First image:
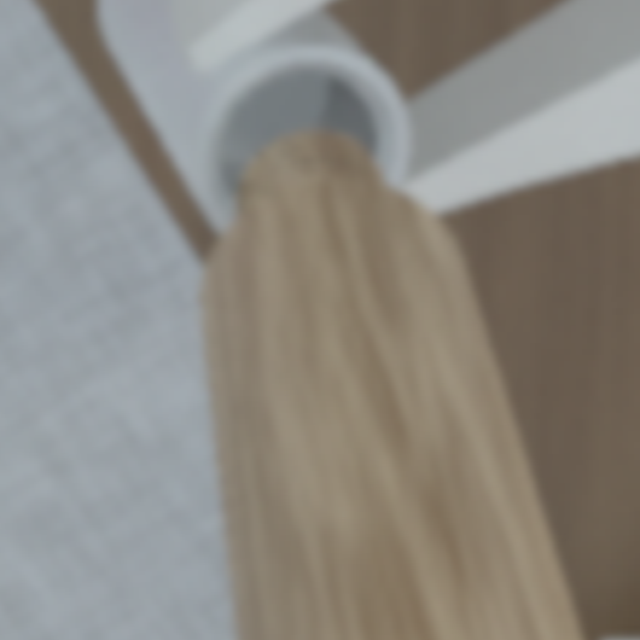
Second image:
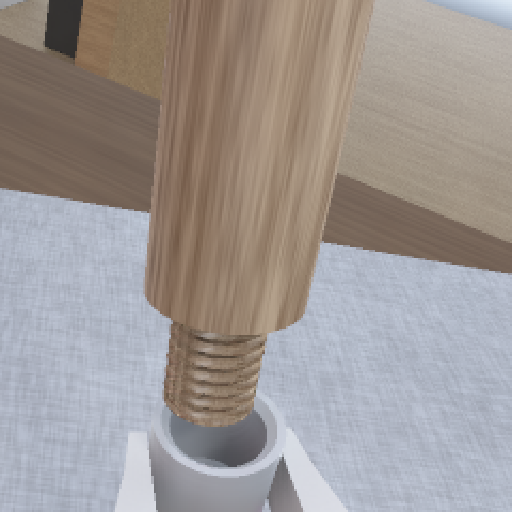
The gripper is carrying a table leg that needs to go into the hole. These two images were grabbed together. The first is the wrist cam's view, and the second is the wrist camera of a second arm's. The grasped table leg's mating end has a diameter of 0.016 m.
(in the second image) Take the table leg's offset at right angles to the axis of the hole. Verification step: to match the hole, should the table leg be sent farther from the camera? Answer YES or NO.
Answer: NO
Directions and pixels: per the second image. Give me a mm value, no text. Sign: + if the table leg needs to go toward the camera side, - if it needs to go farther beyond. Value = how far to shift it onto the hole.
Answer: 1
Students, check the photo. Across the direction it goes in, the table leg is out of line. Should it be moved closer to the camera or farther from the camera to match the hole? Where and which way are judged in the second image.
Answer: Closer
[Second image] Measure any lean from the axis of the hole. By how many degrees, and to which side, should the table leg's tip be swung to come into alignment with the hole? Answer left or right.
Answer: 2.1 degrees, left
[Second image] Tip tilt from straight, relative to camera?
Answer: 10.5° toward the camera.
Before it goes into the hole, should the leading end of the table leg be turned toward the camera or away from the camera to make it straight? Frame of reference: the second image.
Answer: away
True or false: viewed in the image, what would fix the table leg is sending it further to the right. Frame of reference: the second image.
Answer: True
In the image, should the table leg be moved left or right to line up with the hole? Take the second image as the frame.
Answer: Right
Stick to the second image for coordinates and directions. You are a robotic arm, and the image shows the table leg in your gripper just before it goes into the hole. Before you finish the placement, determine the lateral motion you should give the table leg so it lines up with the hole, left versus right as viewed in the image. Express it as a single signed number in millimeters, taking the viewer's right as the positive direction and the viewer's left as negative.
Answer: +3 mm
